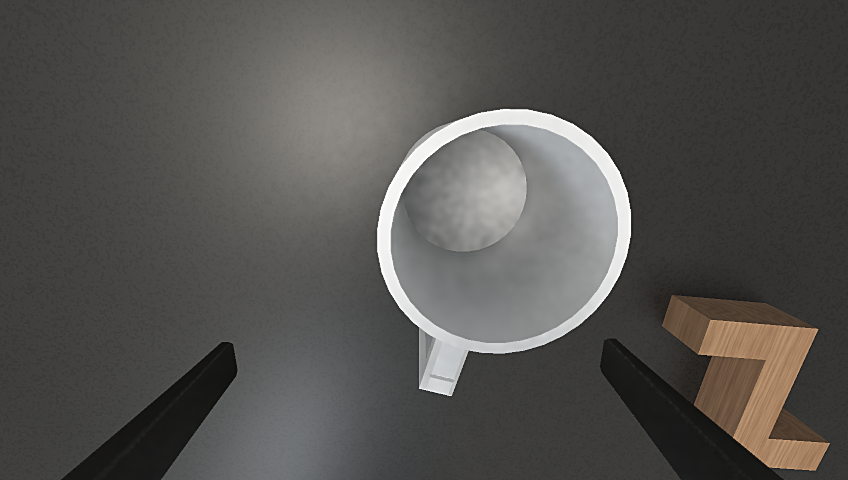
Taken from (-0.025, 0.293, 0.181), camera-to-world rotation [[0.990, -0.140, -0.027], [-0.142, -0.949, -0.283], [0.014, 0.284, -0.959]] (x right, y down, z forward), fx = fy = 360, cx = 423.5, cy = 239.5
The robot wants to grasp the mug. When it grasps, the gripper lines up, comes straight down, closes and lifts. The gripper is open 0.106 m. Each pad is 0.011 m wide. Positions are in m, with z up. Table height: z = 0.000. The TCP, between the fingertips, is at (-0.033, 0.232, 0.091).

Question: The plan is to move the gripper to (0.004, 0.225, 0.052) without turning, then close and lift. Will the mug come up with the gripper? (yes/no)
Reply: yes

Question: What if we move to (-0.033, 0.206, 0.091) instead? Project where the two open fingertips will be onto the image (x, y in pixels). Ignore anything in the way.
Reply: (260, 431) and (602, 426)

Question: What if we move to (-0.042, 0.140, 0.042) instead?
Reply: (322, 461) and (537, 458)

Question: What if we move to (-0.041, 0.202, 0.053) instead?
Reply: (283, 368) and (539, 365)

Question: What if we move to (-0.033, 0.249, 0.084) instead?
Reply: (230, 293) and (590, 290)

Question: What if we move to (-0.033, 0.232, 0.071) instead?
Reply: (264, 321) and (573, 319)

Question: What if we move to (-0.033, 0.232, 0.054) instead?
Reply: (282, 300) and (555, 298)

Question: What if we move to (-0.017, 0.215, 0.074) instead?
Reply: (319, 364) and (625, 361)
